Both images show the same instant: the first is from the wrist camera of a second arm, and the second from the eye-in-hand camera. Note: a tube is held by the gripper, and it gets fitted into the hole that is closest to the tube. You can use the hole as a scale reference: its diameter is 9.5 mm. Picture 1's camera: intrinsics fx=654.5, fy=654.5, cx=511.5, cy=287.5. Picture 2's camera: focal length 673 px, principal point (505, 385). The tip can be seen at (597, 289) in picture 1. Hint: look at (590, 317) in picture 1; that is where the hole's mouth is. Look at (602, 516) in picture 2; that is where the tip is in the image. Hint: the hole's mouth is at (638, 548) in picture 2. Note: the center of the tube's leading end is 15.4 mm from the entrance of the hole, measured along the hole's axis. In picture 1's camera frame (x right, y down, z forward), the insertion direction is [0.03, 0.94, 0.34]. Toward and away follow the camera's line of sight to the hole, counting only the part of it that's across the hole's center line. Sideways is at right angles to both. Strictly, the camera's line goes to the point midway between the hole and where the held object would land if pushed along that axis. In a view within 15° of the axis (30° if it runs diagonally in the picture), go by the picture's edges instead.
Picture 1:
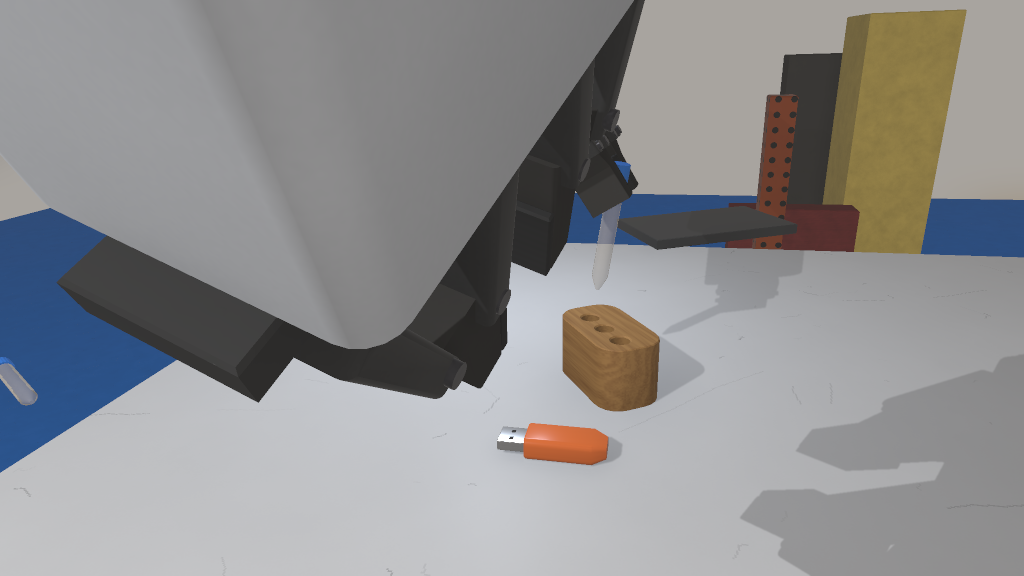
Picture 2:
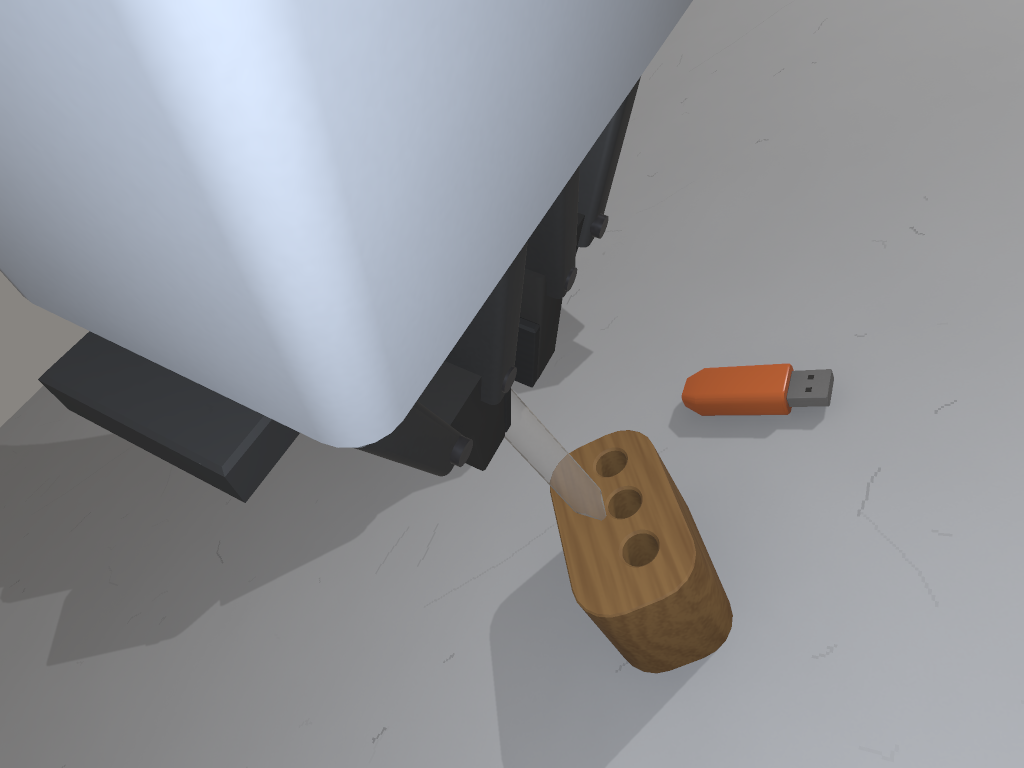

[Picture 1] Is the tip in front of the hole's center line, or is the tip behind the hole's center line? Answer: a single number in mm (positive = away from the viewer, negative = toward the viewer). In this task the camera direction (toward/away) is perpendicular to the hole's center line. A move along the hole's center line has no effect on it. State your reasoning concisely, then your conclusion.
Picture 1: tip at (597, 289), hole at (590, 317)
Picture 2: tip at (602, 516), hole at (638, 548)
Let g be the gap along the axis, d the offset away from picture 1's camera, and s the offset to the right in picture 1
s ≈ 3.3 mm
In picture 1 it looks 14.5 mm out along the axis: 0.92 g + 0.38 d = 14.5
In picture 2 it looks 10.7 mm out along the axis: 0.61 g - 0.6 d + 0.52 s = 10.7
Solving: g = 15.5 mm, d = 0.7 mm
=> +0.7
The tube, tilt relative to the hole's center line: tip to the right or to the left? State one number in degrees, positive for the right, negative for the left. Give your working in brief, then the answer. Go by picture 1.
Tip at (597, 289)
50 mm back along its center line: (614, 195)
If it were straight, that would be at (598, 193)
The difference has a component of 15.9 px to the right
At about 2.07 px/mm, that's 15.9 / 2.07 = 7.7 mm
Its upper end leans asin(7.7 / 50) = 9° that way, so its tip points to the left
=> -9
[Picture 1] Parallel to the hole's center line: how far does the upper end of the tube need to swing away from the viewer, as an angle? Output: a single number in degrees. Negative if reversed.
+1
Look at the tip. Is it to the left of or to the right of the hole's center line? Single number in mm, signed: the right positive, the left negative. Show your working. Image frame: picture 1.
Tip at (597, 289), hole at (590, 317)
Gap along the axis ≈ 15.4 mm
Pushed straight in, it lands at (596, 316)
Its miss has a component of 6.4 px to the right
Scale that way ≈ 1.92 px/mm
Offset = 6.4 / 1.92 = 3.3 mm
=> +3.3
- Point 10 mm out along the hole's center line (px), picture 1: (590, 299)
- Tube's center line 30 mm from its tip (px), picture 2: (532, 439)
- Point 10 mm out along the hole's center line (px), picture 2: (624, 526)
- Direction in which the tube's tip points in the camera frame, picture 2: [0.59, 0.66, 0.47]
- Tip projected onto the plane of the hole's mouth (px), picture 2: (626, 550)
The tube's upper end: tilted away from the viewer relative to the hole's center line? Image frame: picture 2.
Yes
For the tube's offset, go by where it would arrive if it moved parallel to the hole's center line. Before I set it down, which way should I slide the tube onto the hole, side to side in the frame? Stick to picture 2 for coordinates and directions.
Right
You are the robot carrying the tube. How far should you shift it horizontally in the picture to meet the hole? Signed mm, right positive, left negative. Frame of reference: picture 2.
+3.0 mm
